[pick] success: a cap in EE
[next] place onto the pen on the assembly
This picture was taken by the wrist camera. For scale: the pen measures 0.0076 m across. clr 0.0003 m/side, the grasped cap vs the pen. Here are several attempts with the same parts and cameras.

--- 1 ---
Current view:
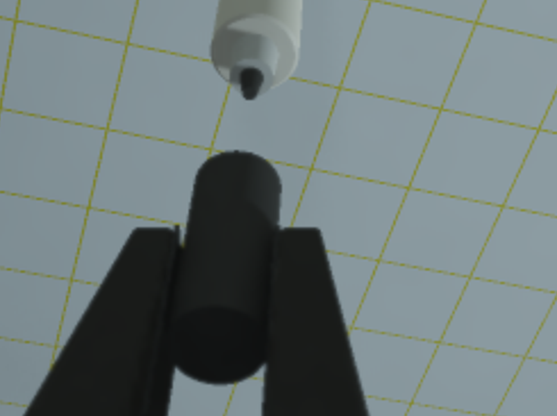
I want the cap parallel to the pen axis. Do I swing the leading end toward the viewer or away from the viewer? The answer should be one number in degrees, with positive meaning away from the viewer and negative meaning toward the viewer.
0
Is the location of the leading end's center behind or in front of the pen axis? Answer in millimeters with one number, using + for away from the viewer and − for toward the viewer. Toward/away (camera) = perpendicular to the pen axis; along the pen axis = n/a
0
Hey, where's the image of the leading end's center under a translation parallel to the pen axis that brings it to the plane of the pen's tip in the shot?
[249, 94]
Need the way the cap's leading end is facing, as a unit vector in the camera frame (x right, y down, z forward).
[0.00, -0.49, 0.87]

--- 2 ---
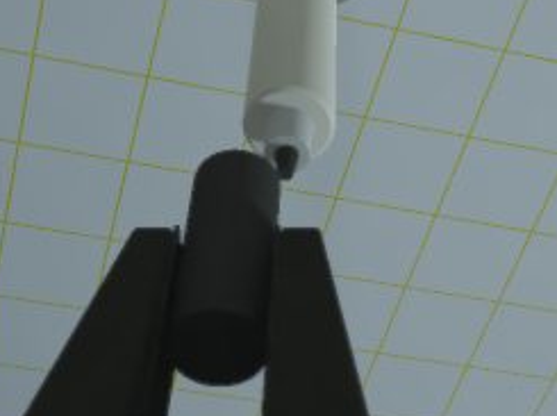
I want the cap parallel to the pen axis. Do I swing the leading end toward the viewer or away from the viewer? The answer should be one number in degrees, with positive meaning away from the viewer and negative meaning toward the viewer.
0
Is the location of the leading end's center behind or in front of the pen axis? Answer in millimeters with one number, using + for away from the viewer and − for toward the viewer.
-6
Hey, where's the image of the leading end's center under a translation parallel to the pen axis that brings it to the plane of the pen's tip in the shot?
[242, 136]
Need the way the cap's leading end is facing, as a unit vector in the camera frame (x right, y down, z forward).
[0.00, -0.51, 0.86]

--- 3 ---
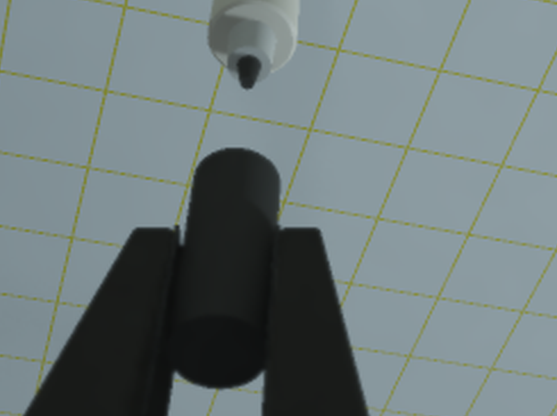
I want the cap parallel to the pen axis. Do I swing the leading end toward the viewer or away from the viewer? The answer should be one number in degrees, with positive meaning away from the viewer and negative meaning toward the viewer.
0
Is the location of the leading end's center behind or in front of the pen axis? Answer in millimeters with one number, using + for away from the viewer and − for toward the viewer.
0
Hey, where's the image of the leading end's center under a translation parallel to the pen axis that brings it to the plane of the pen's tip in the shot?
[248, 82]
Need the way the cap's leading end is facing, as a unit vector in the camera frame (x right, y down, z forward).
[0.00, -0.54, 0.84]

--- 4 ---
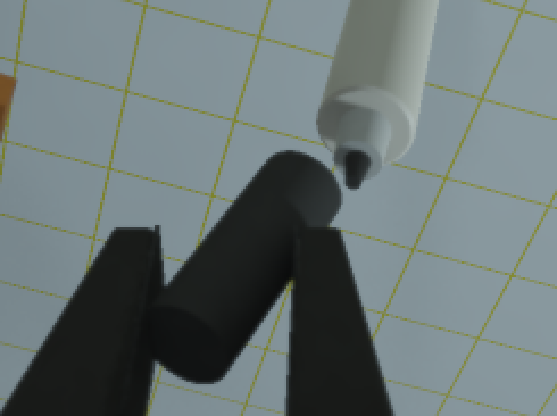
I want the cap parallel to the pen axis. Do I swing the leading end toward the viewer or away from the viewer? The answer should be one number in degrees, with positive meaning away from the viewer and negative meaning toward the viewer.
4
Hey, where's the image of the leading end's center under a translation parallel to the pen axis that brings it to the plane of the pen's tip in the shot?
[305, 178]
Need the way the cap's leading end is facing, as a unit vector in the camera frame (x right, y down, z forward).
[0.41, -0.51, 0.76]

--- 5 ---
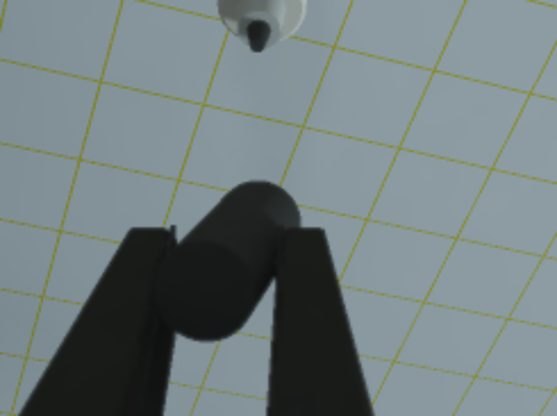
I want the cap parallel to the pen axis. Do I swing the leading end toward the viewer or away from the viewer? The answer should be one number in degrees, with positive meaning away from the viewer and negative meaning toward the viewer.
-23
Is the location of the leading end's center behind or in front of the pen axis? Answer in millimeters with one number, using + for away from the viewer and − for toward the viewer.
10
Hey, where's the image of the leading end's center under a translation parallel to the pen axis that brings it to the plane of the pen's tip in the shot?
[269, 105]
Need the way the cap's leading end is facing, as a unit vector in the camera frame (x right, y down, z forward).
[0.13, -0.13, 0.98]

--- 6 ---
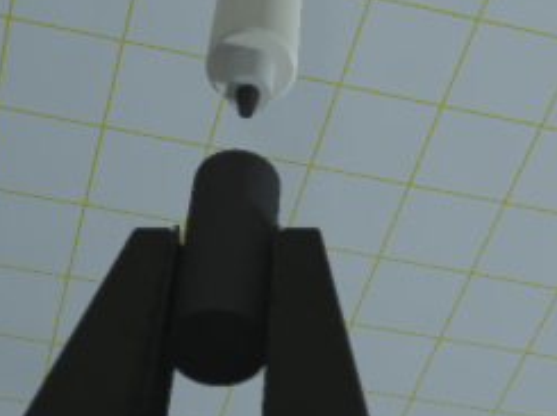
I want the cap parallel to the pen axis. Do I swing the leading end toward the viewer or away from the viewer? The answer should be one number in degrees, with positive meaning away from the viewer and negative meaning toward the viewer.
0
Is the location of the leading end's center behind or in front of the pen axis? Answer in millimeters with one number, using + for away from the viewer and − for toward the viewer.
0
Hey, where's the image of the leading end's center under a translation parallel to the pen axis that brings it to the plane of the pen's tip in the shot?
[245, 112]
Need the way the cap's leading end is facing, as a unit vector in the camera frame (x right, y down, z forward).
[0.00, -0.51, 0.86]

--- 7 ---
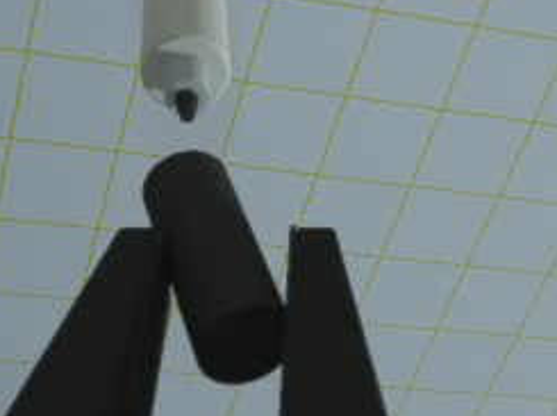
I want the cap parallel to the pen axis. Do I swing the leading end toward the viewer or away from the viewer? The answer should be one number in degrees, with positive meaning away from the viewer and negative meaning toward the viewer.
0
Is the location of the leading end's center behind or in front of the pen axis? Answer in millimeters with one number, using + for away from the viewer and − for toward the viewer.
-4
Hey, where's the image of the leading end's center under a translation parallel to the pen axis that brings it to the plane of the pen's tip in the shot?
[182, 94]
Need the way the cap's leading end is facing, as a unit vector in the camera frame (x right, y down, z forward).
[-0.32, -0.50, 0.80]

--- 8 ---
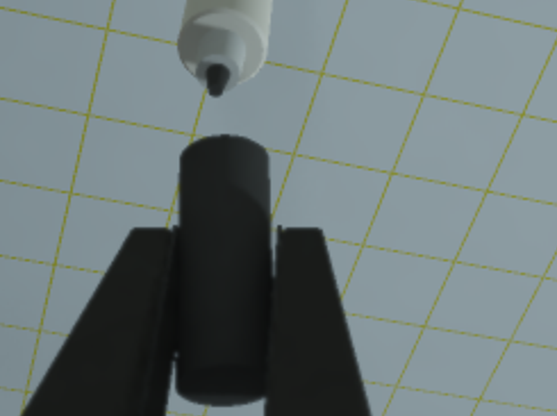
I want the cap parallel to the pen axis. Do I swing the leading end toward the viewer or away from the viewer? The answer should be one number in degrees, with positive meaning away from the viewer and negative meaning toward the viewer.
21
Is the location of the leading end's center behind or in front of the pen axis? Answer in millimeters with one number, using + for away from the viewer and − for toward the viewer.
-5
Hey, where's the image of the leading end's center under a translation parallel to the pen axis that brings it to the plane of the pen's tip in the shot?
[237, 64]
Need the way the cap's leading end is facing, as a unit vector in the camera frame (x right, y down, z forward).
[-0.06, -0.79, 0.61]
